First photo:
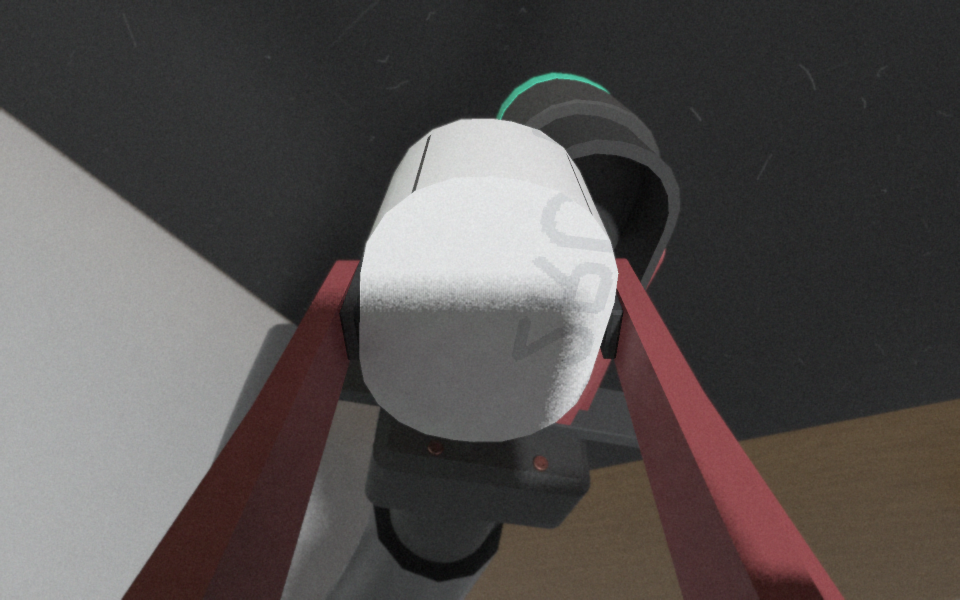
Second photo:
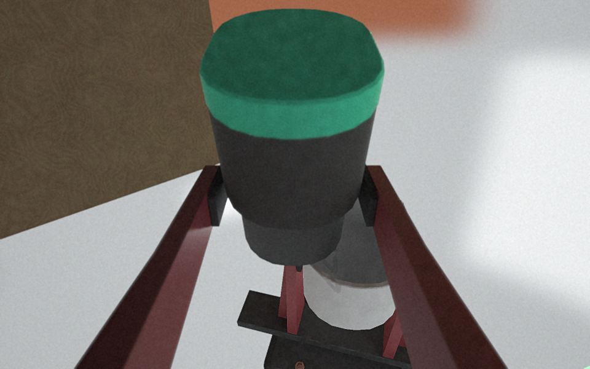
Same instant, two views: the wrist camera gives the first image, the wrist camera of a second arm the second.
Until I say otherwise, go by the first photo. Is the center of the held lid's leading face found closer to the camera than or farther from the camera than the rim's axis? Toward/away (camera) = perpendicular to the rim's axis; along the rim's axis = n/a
closer
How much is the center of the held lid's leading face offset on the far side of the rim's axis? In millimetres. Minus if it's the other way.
-9.4
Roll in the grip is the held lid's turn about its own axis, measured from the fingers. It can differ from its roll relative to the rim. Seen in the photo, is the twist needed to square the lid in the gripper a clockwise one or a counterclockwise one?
It's a counterclockwise twist.
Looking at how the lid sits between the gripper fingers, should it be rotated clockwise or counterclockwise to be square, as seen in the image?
Counterclockwise
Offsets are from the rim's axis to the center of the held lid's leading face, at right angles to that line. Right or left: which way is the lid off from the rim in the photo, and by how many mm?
Left, 20.8 mm
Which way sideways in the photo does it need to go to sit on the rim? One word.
right
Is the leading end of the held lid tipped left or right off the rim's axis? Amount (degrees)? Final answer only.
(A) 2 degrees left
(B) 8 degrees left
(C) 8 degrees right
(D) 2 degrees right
D
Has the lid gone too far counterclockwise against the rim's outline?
Yes
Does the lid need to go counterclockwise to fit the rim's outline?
No
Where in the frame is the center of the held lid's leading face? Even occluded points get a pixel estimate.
(482, 245)
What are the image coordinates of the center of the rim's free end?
(588, 245)
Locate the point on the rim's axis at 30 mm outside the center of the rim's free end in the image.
(626, 326)
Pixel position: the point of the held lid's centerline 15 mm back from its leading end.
(482, 285)
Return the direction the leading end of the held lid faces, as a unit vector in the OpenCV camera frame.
[0.00, -0.55, 0.84]
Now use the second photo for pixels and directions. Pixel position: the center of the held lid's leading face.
(356, 225)
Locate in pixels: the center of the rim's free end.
(293, 210)
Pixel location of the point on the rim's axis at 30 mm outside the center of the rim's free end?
(293, 257)
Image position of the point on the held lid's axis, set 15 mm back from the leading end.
(352, 250)
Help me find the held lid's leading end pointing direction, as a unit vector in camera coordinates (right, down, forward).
[-0.03, -0.74, -0.68]
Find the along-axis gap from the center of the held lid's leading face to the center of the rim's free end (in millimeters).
5.0
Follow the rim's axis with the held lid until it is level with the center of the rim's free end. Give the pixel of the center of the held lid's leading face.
(358, 216)
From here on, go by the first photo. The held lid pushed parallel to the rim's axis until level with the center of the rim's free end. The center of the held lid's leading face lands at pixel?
(481, 235)
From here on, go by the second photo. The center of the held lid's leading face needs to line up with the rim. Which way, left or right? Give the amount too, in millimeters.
22.8 mm left
